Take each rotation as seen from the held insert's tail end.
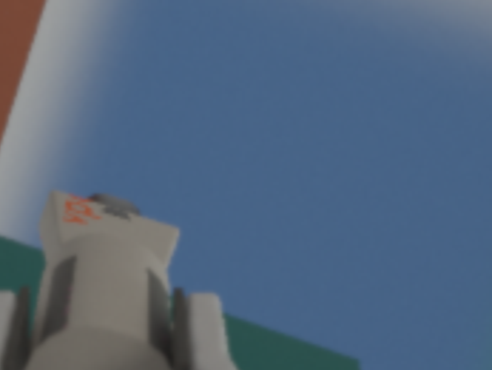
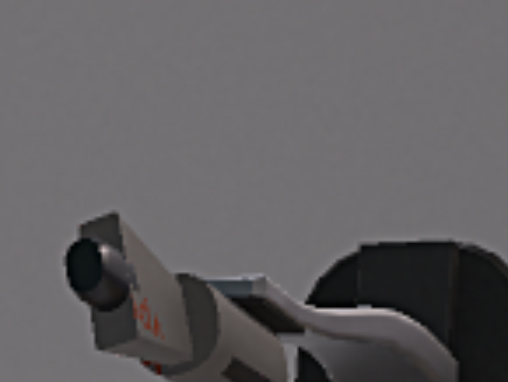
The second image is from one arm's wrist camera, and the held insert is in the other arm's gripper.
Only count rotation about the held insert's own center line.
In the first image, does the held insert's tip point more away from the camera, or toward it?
Away
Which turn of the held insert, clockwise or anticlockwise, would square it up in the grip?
Anticlockwise
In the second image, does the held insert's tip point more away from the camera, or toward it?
Toward
